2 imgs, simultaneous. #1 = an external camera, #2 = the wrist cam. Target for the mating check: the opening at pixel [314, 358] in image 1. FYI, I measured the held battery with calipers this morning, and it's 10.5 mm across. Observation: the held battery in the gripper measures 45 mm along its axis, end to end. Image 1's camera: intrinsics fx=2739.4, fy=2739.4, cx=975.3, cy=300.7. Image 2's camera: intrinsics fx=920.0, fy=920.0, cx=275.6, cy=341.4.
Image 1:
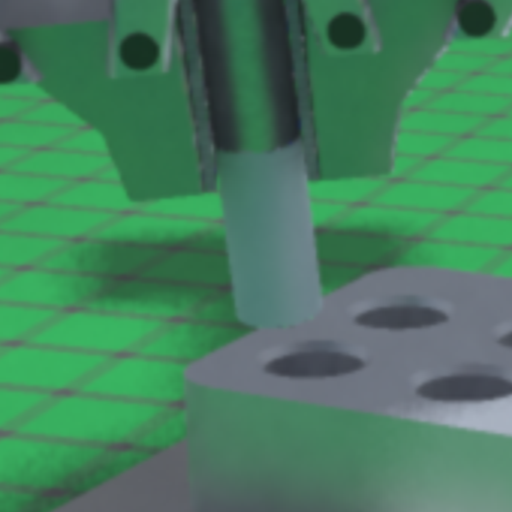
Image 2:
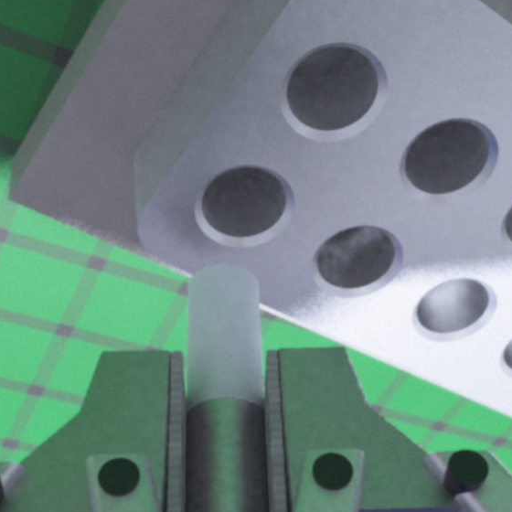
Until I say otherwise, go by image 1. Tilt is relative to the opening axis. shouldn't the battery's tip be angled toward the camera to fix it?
yes
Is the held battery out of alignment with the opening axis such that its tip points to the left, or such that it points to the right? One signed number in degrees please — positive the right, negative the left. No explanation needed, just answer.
5
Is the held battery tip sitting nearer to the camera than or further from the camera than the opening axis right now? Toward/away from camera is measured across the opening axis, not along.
Nearer
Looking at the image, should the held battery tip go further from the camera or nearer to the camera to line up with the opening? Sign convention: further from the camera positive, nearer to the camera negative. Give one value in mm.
7.6
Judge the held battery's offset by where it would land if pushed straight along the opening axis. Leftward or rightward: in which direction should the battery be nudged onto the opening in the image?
Rightward
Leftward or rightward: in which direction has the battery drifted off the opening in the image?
Leftward
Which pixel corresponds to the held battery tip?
[280, 312]
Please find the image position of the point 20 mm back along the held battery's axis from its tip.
[260, 165]
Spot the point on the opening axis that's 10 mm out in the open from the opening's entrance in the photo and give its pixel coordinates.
[311, 285]
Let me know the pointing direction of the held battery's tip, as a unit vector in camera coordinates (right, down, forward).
[0.01, 0.90, 0.43]
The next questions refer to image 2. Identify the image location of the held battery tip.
[223, 285]
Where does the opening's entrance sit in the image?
[244, 207]
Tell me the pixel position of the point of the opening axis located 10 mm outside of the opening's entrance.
[252, 249]
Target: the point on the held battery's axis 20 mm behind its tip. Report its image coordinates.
[225, 396]
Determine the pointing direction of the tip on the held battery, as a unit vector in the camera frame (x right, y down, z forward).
[-0.05, -0.79, 0.62]
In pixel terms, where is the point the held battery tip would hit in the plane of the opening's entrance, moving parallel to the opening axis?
[217, 248]
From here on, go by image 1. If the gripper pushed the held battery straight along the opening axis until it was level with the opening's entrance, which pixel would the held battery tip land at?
[282, 379]
